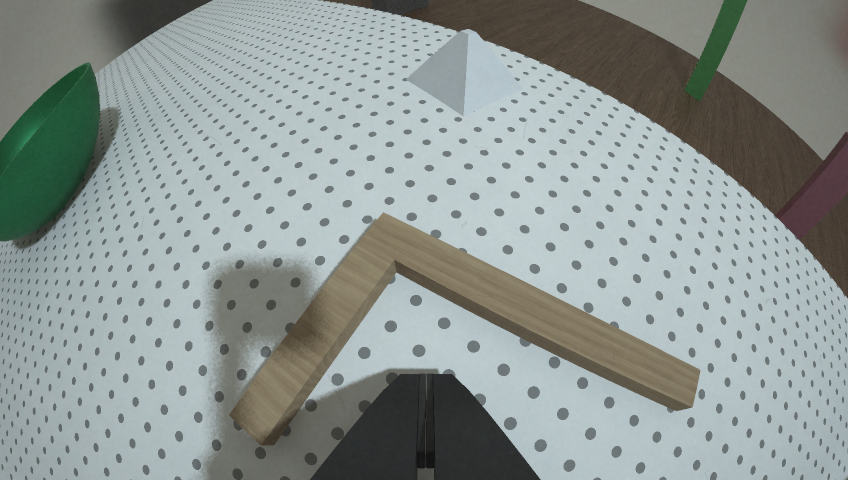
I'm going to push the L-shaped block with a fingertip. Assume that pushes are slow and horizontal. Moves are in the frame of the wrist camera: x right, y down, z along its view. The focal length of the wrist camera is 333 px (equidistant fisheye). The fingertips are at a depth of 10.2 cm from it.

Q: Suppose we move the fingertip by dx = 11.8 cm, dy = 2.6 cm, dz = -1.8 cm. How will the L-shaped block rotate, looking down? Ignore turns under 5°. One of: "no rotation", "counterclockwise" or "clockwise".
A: no rotation
